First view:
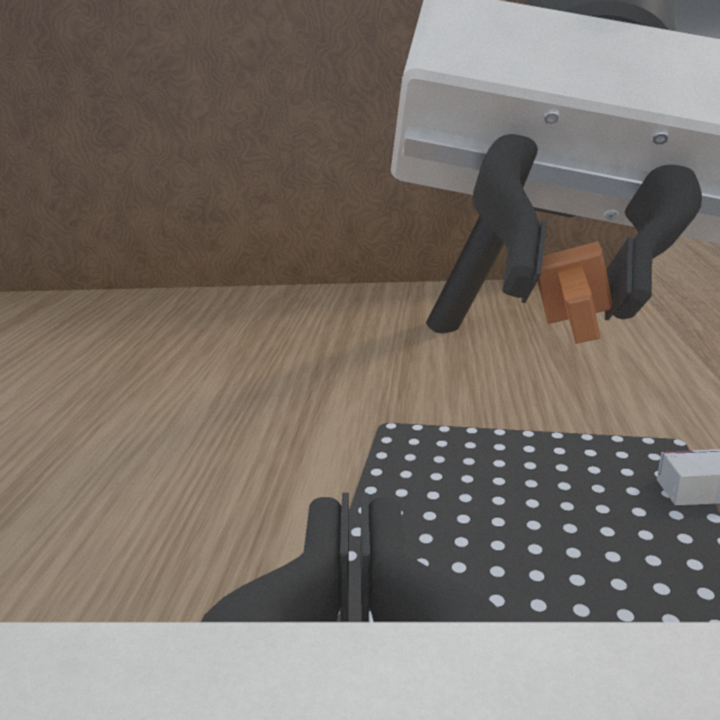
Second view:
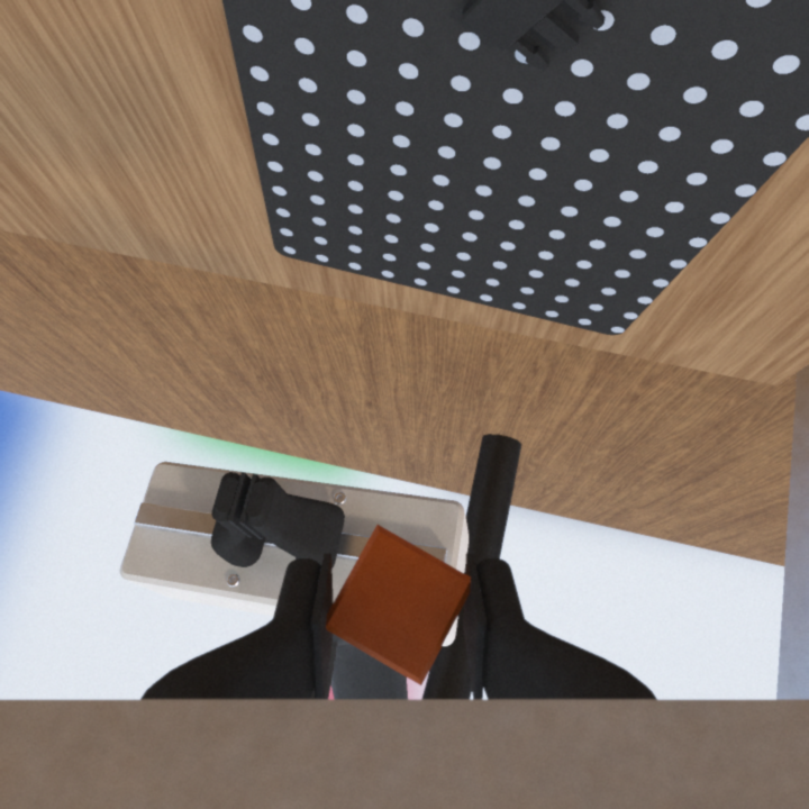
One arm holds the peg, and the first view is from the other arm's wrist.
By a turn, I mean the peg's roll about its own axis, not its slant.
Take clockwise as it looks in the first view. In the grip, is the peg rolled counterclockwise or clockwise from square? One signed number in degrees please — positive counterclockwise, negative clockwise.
29.2

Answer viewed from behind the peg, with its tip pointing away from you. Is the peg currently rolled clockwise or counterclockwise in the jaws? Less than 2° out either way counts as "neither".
clockwise

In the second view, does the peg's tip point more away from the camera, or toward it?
away

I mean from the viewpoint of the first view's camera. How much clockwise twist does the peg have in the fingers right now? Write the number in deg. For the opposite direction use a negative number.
-29.2
